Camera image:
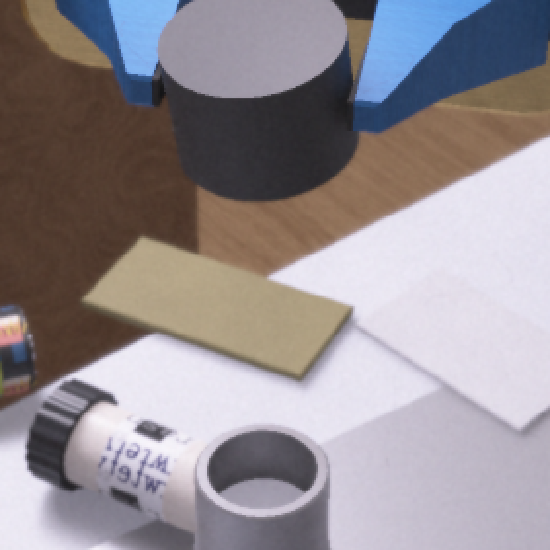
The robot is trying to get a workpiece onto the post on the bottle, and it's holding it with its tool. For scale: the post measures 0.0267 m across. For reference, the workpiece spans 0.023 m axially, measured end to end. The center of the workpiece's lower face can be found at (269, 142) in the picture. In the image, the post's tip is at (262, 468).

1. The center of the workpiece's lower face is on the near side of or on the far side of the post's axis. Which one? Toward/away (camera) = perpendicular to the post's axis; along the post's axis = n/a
Far side

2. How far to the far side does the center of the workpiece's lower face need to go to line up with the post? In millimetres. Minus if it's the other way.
-4

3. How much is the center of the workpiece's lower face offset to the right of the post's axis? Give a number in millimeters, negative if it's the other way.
+1

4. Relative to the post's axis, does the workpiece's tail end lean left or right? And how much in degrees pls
Left, 7 degrees

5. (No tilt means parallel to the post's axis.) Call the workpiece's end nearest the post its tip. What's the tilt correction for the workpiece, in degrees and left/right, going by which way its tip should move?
7° left

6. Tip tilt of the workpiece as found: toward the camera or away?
As found, the tip is tilted 5° away from the camera.

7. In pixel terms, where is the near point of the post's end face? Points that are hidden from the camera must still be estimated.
(262, 516)

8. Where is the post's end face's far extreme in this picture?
(262, 423)

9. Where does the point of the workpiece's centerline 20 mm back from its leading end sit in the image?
(254, 52)

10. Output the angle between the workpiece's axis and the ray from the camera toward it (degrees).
50 degrees

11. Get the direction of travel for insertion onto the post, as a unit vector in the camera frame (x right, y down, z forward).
[-0.06, 0.81, 0.58]

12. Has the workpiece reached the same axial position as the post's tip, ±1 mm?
No

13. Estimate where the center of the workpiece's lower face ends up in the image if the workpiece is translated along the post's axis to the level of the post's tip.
(267, 453)

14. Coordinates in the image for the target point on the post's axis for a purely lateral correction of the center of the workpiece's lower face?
(262, 156)
